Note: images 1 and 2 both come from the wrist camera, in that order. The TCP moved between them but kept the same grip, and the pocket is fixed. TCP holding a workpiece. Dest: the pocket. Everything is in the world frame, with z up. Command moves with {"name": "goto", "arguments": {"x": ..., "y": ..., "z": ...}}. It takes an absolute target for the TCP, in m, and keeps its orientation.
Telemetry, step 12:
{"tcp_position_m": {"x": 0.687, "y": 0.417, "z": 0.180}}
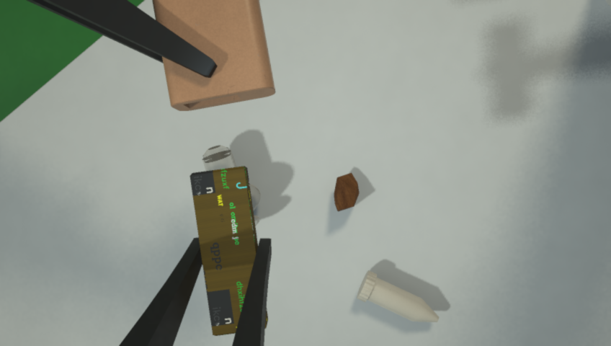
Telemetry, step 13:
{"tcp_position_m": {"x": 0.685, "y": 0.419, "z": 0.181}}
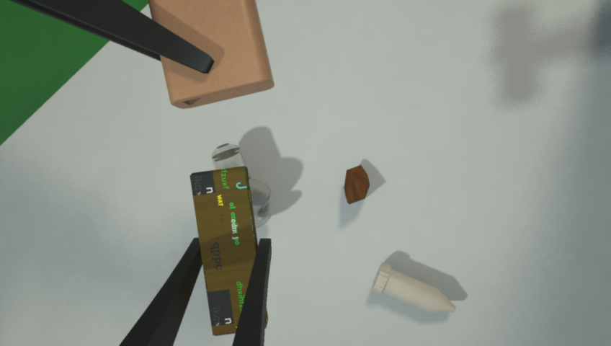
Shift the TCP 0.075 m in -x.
{"name": "goto", "arguments": {"x": 0.610, "y": 0.419, "z": 0.181}}
